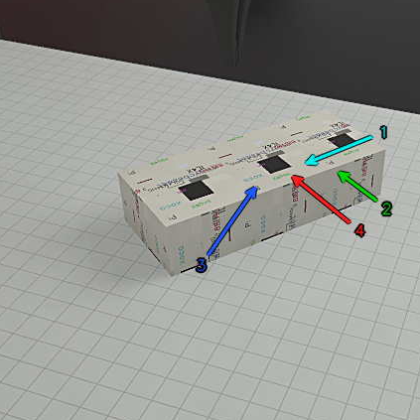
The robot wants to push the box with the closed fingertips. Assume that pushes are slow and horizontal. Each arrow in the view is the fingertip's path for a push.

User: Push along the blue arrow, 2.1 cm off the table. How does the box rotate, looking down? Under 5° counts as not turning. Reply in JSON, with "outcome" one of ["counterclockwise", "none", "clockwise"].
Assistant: {"outcome": "clockwise"}
